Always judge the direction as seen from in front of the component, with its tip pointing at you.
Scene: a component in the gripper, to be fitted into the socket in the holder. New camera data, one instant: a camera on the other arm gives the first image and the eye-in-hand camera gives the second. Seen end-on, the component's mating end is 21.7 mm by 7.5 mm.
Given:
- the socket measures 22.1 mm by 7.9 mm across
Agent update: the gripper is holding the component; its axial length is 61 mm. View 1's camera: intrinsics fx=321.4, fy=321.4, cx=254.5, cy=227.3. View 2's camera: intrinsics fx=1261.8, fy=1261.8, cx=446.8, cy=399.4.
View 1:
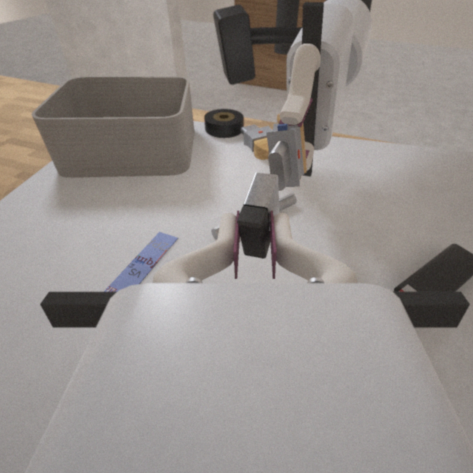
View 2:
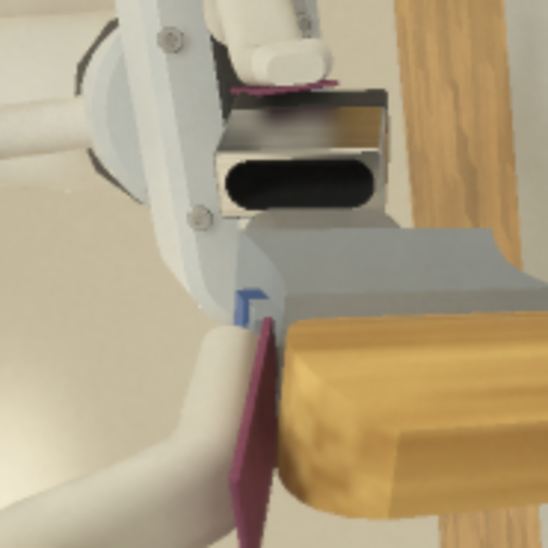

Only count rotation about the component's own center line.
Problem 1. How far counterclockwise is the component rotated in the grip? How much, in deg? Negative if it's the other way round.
10
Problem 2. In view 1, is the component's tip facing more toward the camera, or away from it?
toward
